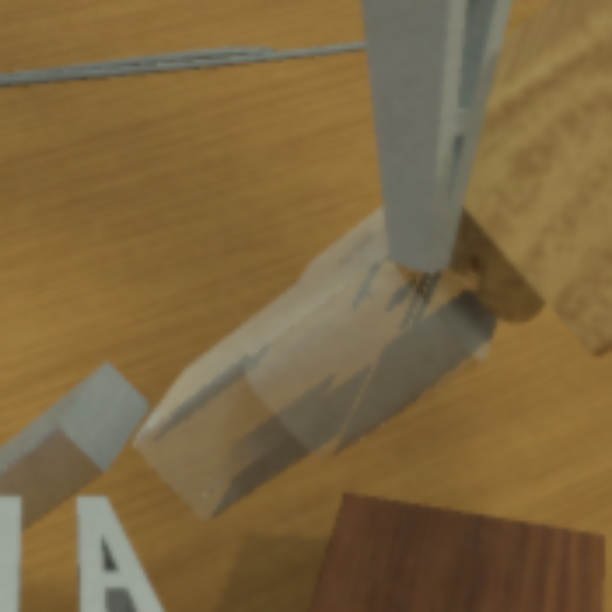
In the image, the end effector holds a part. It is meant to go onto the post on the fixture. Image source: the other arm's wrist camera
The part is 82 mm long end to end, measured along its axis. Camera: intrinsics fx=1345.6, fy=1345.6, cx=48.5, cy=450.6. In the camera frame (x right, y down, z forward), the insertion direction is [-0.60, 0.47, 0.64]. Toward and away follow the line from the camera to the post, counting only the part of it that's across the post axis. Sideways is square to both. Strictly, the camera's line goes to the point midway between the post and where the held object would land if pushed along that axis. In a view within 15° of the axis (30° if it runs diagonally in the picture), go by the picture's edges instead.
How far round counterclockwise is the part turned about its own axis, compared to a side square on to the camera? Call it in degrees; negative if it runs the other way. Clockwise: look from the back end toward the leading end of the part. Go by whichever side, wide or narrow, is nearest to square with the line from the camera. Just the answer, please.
+11.6
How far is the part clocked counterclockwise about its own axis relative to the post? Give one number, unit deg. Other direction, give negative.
-2.1
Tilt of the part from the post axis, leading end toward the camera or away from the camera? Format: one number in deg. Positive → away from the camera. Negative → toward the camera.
-2.8
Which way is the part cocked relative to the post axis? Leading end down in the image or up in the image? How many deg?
0.5° down
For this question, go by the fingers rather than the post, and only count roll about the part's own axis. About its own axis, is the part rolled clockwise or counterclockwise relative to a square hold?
counterclockwise
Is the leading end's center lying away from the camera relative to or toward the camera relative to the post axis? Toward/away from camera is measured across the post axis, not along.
away
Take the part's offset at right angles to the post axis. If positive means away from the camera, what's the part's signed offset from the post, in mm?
+10.2 mm
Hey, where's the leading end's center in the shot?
[194, 443]
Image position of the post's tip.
[105, 415]
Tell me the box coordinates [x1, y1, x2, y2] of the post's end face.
[57, 360, 150, 473]
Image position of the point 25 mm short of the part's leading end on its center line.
[323, 350]
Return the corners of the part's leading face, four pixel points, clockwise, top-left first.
[185, 368], [252, 443], [204, 526], [129, 444]
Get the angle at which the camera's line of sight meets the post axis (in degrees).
52.8
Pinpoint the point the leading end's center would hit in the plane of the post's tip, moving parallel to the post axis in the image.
[184, 450]
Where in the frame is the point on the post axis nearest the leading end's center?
[115, 407]
